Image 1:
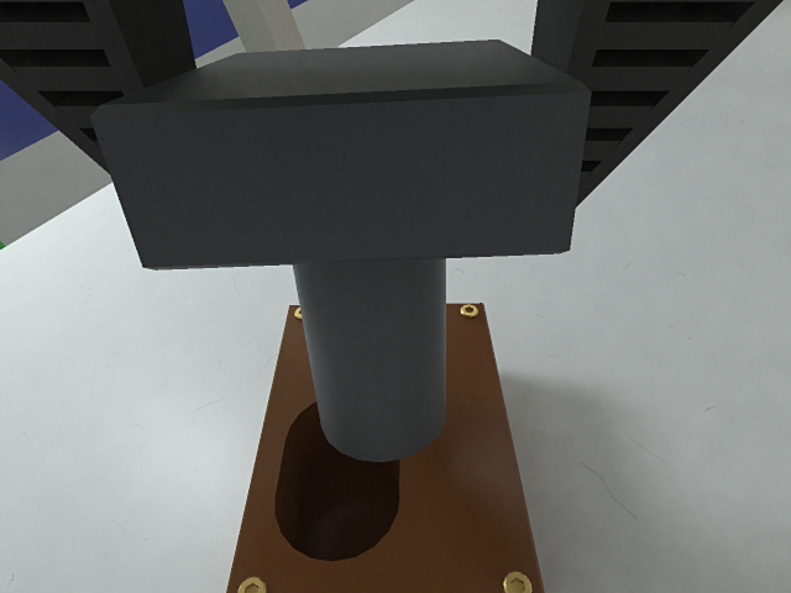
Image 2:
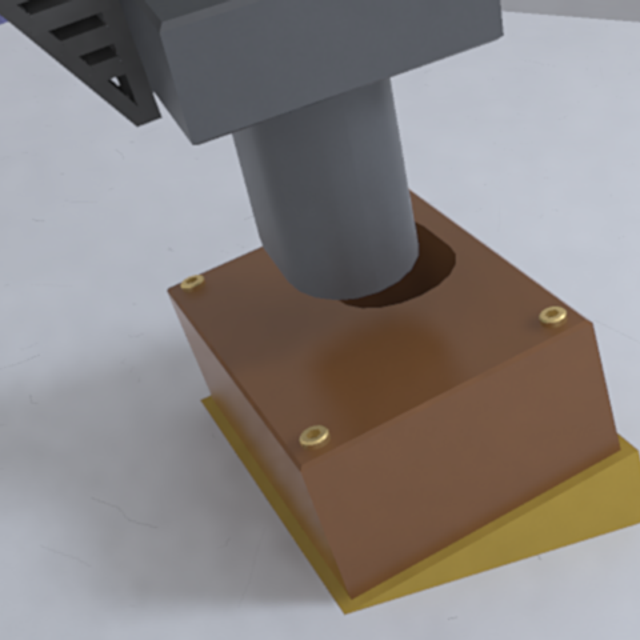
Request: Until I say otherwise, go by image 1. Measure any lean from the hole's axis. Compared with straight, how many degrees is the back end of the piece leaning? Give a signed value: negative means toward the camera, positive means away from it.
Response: +11°
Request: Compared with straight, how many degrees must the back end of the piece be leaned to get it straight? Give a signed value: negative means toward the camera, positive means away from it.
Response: -11°
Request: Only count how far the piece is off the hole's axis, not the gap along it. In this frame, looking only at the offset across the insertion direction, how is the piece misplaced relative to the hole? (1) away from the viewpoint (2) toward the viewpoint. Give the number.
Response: 1
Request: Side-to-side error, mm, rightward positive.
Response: 11.8 mm
